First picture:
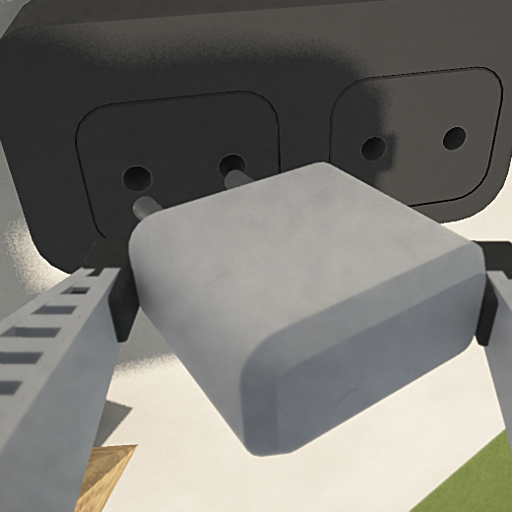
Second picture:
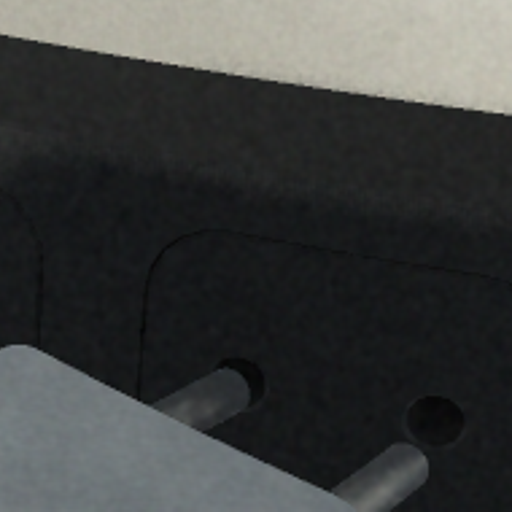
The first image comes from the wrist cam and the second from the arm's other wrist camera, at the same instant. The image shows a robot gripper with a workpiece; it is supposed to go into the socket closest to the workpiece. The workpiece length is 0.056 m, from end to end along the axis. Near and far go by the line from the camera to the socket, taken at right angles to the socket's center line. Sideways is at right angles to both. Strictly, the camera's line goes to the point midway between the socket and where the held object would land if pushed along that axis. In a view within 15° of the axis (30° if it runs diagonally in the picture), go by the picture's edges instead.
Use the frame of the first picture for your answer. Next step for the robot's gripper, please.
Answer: Swing the workpiece's tail end 20.1° left, pivoting on its leading end. Shift the workpiece 1 mm toward the camera. Then guide it straight in.

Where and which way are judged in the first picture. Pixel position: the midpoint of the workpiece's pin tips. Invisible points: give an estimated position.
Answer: [189, 192]

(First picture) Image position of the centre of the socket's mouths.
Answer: [185, 173]

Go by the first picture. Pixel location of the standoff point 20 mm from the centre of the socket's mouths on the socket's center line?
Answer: [197, 223]

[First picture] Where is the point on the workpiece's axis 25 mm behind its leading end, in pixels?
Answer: [258, 249]

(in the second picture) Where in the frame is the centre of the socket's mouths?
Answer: [334, 404]

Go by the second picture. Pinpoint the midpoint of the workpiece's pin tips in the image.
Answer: [318, 424]

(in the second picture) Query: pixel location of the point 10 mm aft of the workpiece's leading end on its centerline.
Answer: [249, 468]

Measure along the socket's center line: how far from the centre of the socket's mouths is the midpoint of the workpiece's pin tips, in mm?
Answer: 6 mm

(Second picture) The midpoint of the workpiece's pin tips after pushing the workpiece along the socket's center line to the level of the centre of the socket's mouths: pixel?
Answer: [335, 394]

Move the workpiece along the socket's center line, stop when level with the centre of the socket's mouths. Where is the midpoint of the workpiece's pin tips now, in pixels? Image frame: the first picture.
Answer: [186, 178]
